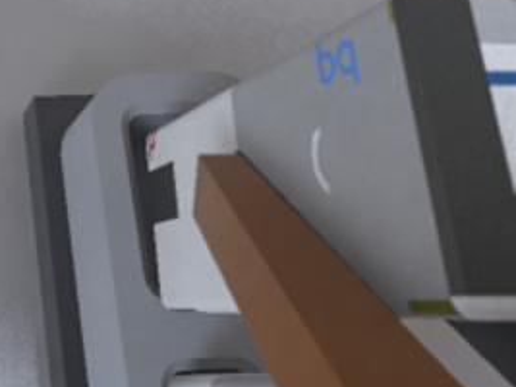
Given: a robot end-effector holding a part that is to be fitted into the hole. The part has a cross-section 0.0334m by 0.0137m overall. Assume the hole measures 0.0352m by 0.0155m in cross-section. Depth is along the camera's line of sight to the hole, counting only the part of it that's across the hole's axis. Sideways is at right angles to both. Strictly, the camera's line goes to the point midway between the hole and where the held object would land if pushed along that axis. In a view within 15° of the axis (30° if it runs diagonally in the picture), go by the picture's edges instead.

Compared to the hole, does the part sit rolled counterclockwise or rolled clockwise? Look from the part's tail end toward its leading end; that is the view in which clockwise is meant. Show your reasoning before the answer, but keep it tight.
Across its leading end, its midline runs from (178, 138) to (196, 305)
Matched to the hole, that would run from (175, 138) to (199, 305)
So it's rolled about 2° clockwise
=> Clockwise

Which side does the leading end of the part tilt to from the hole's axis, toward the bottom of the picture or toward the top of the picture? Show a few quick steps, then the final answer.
Leading end at (187, 219)
50 mm back along its center line: (318, 186)
If it were straight, that would be at (311, 159)
The difference has a component of 27.3 px toward the bottom of the picture
At about 7.83 px/mm, that's 27.3 / 7.83 = 3.5 mm
Its tail end leans asin(3.5 / 50) = 4° that way, so its leading end points toward the top of the picture
=> Up

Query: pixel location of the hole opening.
(181, 197)

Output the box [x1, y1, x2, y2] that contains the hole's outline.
[128, 109, 237, 292]

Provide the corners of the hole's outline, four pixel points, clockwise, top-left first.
(128, 112), (203, 109), (237, 289), (156, 292)

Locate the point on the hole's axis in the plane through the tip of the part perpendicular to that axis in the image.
(183, 195)

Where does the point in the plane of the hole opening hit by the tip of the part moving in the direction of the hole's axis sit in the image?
(184, 220)
